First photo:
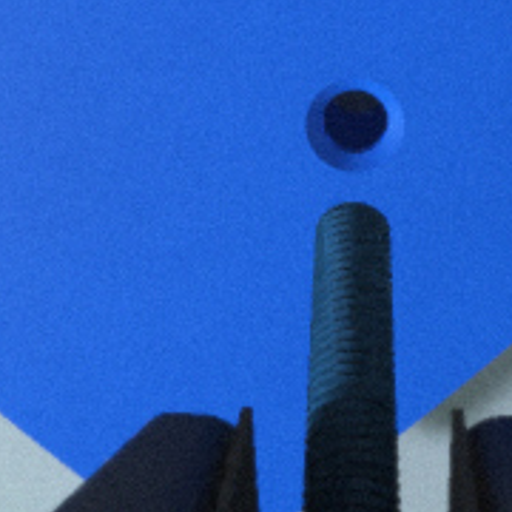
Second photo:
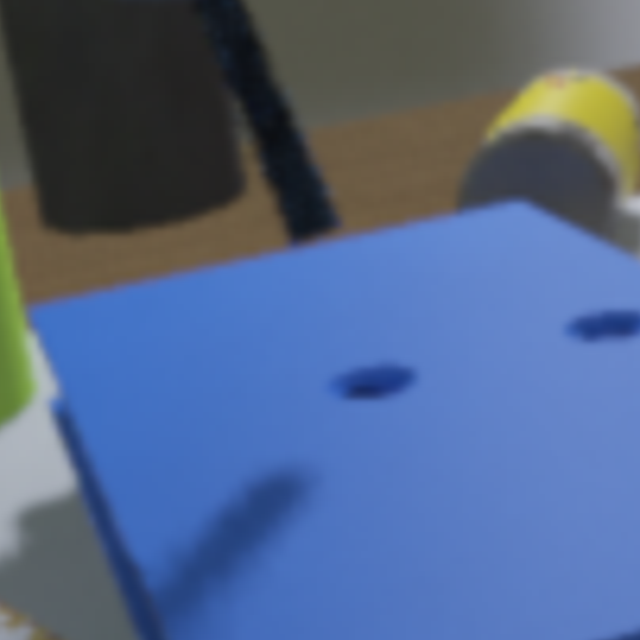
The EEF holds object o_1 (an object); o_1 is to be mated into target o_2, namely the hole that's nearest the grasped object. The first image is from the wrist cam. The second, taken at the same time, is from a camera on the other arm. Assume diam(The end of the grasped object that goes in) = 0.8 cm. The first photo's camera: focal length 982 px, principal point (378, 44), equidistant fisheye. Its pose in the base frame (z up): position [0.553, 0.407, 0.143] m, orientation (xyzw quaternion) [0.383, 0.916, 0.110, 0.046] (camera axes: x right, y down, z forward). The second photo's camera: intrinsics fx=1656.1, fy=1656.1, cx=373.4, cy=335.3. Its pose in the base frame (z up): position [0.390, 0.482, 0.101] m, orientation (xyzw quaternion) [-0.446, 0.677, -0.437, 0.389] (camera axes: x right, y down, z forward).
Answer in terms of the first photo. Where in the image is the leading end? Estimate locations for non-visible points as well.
(352, 228)

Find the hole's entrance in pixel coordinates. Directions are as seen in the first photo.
(354, 126)

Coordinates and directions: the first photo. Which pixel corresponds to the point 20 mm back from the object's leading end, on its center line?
(351, 370)

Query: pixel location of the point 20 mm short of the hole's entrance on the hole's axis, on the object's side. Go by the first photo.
(350, 187)

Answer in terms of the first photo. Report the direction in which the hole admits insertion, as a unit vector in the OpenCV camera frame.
[0.00, -0.24, 0.97]

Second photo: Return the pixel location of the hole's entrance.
(372, 382)

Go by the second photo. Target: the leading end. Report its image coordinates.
(316, 234)

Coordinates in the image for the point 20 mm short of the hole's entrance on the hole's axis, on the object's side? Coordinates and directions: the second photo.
(350, 232)

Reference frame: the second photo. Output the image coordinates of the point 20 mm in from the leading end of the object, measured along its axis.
(254, 85)

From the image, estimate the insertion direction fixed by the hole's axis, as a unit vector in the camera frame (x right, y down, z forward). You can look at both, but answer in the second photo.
[0.14, 0.94, 0.32]

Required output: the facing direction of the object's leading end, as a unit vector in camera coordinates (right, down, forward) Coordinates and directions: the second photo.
[0.38, 0.91, 0.19]

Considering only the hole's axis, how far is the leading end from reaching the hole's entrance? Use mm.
19.7 mm

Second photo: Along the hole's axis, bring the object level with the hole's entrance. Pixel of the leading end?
(339, 381)

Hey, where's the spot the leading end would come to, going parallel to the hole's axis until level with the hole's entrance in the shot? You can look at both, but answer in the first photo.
(356, 163)

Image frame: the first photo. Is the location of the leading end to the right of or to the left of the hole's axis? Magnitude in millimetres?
0.5 mm right

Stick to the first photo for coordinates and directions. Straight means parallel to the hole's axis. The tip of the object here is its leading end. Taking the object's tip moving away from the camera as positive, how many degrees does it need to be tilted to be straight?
16°

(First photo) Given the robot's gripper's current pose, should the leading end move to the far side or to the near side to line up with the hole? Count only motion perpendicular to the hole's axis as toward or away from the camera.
near side

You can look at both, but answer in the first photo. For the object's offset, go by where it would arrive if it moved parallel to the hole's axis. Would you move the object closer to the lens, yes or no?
Yes

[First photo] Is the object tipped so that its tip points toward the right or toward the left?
Its tip points toward the left.

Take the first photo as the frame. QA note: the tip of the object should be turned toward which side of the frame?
Right
